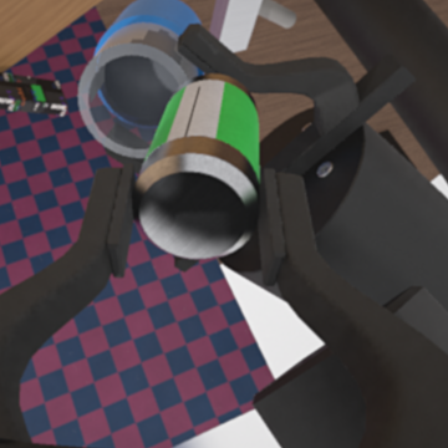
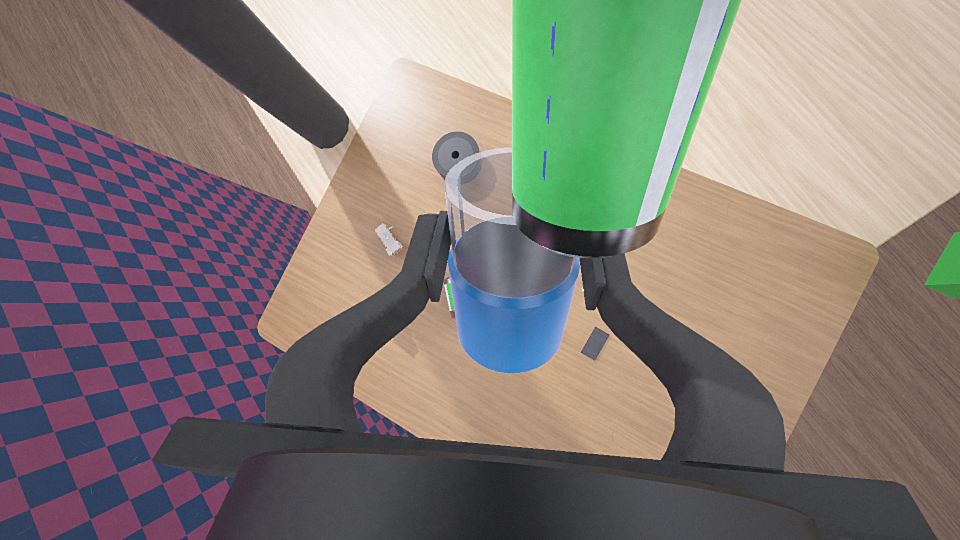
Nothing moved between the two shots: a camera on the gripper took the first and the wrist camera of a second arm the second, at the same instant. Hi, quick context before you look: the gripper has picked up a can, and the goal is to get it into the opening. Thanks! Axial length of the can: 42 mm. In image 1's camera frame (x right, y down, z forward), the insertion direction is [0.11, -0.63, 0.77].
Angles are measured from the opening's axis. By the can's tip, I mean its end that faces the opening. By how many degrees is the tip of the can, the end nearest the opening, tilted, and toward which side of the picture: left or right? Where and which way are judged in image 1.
3° to the right
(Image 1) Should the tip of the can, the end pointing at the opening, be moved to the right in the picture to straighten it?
No
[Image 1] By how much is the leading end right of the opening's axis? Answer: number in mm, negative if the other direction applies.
19.4
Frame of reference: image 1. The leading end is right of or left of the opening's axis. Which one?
right
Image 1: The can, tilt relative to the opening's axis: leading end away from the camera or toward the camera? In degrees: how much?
toward, 1°
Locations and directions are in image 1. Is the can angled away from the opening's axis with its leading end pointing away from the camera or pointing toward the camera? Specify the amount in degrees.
toward, 1°
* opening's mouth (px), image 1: [135, 105]
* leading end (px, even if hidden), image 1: [211, 117]
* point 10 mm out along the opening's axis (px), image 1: [129, 122]
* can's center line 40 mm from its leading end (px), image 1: [193, 210]
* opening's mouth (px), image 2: [516, 180]
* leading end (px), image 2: [581, 221]
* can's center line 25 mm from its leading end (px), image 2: [611, 39]
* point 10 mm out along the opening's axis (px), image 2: [519, 131]
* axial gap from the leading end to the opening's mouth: 2.1 mm
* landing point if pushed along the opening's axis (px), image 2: [578, 231]
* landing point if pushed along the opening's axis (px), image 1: [212, 113]
